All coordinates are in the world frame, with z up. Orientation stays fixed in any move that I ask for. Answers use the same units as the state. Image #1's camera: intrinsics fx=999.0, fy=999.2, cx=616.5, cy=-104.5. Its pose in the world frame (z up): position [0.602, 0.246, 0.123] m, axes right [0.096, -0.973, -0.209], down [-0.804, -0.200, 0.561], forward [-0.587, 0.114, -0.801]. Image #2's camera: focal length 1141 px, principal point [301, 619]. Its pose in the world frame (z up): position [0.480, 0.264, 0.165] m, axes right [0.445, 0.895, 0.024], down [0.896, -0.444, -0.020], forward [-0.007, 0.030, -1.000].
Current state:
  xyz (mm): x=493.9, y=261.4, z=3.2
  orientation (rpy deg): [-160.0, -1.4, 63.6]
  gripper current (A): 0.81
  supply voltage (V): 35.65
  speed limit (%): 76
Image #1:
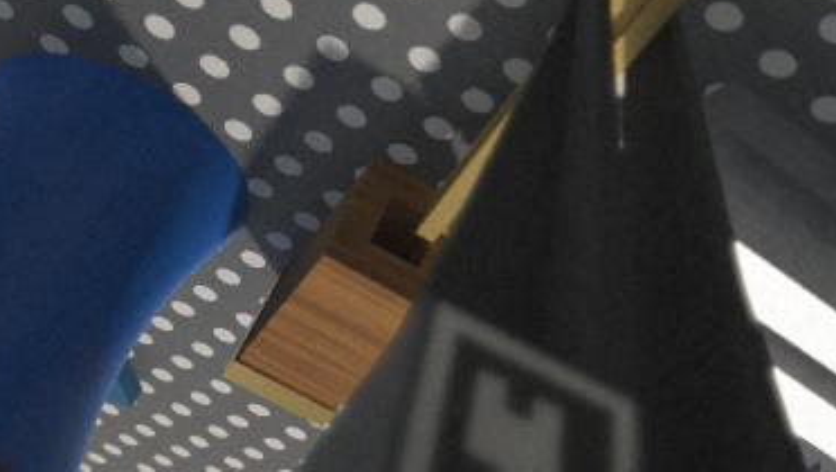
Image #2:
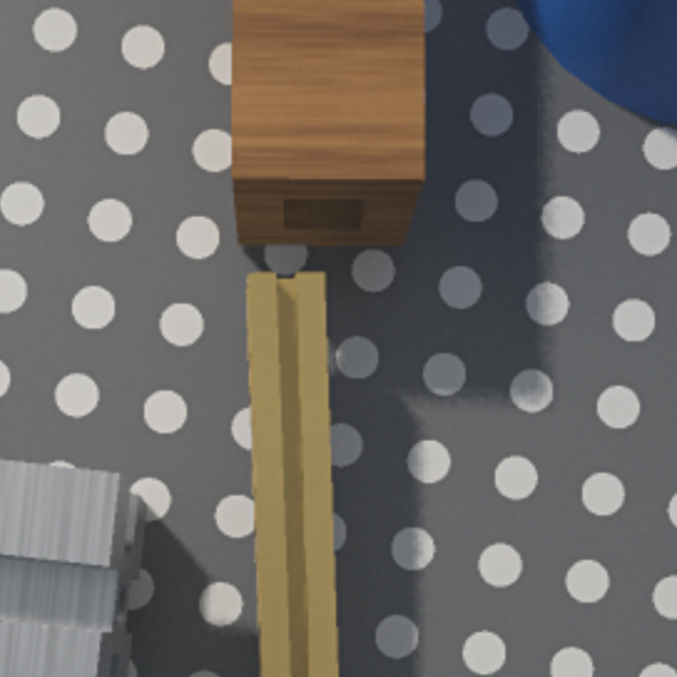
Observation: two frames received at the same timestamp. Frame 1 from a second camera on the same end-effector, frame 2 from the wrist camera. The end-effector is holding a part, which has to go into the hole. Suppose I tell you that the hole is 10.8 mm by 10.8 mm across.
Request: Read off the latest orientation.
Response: [-160.0, -1.4, 63.6]
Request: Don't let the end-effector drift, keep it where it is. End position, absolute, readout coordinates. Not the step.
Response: x=493.9, y=261.4, z=3.2
